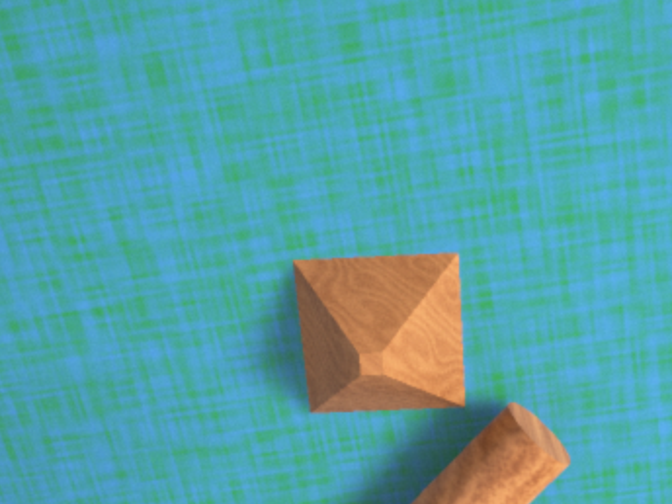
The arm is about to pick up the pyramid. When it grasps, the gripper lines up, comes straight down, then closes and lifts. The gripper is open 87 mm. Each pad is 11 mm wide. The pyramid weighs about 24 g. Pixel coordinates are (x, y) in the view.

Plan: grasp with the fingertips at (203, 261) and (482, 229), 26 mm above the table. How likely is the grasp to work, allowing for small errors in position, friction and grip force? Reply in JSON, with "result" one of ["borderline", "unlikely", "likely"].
{"result": "unlikely"}
